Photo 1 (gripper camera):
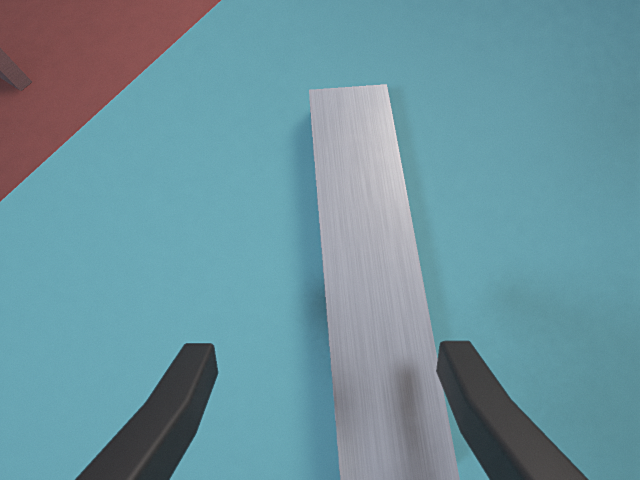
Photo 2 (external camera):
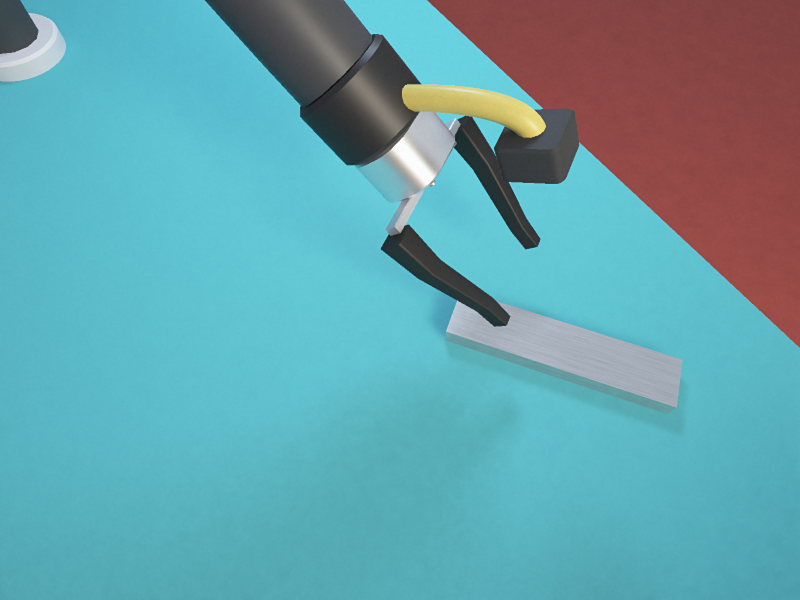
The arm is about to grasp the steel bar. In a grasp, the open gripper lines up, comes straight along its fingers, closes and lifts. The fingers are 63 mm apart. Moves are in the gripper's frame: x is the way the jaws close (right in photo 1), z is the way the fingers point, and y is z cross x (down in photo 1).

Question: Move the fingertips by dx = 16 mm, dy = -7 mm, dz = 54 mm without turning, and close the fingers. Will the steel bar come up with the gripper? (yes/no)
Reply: yes

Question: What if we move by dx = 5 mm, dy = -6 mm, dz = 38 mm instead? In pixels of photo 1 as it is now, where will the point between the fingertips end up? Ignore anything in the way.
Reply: (339, 277)

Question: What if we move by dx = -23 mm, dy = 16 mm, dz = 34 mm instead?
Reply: (266, 332)

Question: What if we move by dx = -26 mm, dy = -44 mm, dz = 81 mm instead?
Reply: (263, 153)

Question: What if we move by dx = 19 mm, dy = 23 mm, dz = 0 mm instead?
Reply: (389, 418)

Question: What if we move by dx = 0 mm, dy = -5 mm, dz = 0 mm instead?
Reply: (326, 344)

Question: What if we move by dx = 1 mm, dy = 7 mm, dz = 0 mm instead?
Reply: (329, 378)
